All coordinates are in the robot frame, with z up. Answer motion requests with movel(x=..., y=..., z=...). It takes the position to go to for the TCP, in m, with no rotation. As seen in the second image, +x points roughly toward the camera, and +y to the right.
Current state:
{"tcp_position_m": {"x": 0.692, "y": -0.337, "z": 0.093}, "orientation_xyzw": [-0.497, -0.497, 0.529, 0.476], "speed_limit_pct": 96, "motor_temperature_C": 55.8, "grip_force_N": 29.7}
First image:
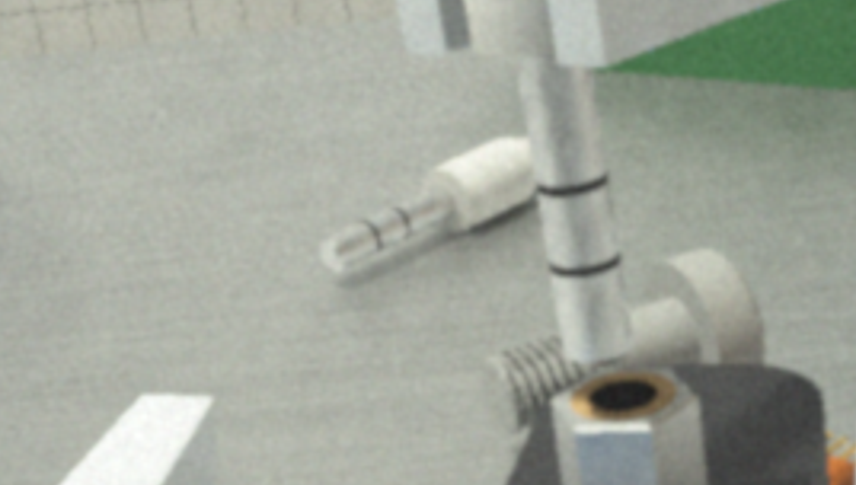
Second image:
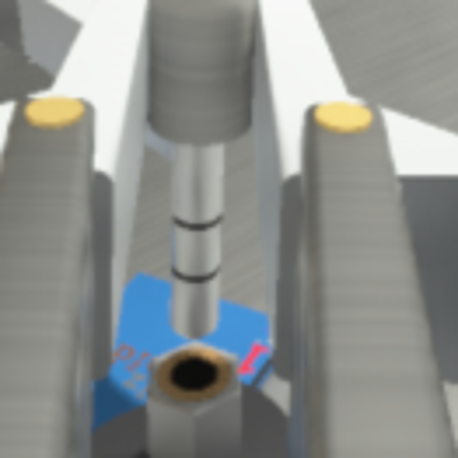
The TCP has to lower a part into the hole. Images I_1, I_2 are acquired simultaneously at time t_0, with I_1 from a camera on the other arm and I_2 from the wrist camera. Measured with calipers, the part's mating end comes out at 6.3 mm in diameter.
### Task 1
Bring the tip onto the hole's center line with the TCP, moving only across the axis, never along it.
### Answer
movel(x=0.694, y=-0.337, z=0.093)
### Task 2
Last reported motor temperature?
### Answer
55.8 C
